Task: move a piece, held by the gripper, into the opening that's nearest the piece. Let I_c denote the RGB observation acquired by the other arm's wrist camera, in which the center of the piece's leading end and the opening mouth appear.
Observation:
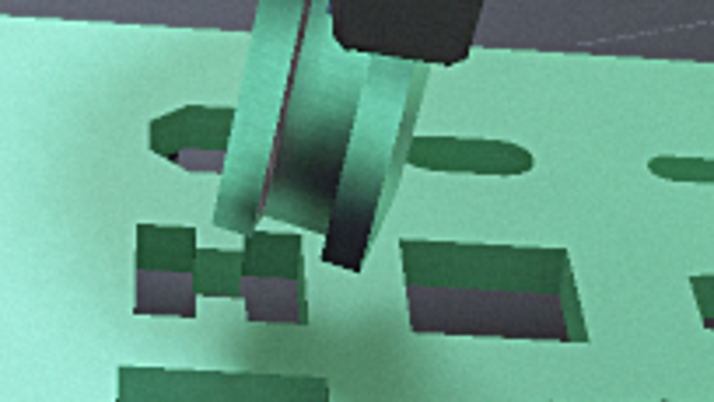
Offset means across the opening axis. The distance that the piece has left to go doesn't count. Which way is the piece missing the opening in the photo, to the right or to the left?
It's missing it to the right.

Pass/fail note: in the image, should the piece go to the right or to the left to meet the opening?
To the left

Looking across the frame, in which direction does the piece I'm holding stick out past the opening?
To the right.

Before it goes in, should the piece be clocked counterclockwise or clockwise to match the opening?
counterclockwise

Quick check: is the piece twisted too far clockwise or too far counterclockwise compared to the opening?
clockwise

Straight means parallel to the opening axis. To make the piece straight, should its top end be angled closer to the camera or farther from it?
It should be angled farther from the camera.

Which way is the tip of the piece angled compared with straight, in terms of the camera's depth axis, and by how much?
Away from the camera, 5°

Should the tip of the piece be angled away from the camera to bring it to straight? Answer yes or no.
no

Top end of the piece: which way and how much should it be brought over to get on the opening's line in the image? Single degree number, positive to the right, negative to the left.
-6°

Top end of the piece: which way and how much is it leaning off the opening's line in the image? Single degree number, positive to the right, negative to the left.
6°

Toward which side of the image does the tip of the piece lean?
Left
